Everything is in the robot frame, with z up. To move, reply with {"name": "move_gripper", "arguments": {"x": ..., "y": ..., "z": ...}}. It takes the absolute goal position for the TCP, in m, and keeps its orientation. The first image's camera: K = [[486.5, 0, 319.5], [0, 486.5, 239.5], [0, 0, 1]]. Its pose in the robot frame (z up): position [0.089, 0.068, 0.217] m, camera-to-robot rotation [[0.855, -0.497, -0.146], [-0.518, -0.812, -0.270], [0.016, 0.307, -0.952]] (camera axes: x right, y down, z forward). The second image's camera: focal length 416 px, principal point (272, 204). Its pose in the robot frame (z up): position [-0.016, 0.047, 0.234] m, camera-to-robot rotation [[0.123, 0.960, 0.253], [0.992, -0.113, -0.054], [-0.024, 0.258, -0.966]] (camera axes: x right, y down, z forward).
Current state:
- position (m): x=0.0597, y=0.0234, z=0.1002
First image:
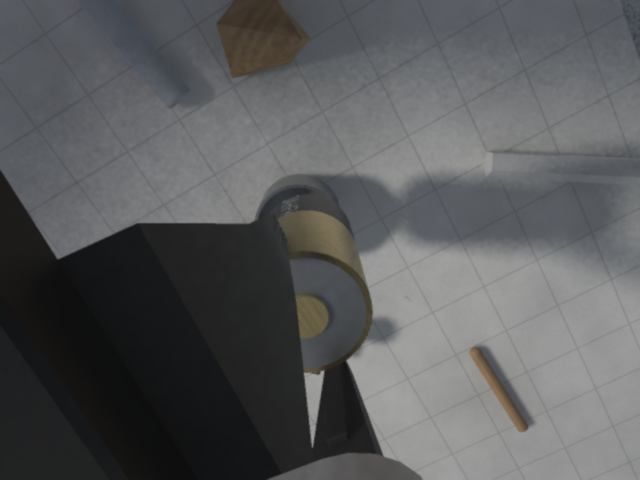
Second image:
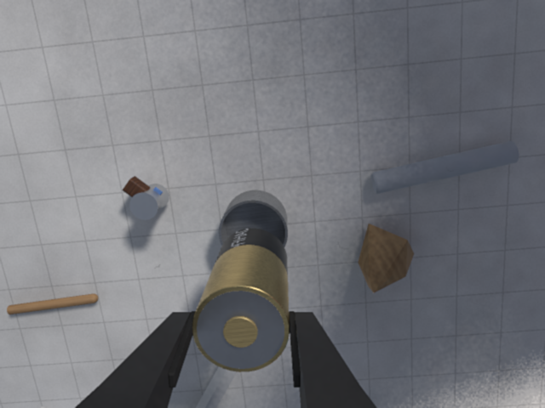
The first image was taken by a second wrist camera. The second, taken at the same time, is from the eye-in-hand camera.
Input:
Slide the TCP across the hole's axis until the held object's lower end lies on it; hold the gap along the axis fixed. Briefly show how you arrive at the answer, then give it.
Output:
Now at x=0.0597, y=0.0234, z=0.1002
Move by x=-0.0051, y=-0.0010, z=0.0000
x: 0.0597 - 0.0051 = 0.0546
y: 0.0234 - 0.0010 = 0.0224
z: 0.1002 + 0.0000 = 0.1002
So: {"name": "move_gripper", "arguments": {"x": 0.0546, "y": 0.0224, "z": 0.1002}}
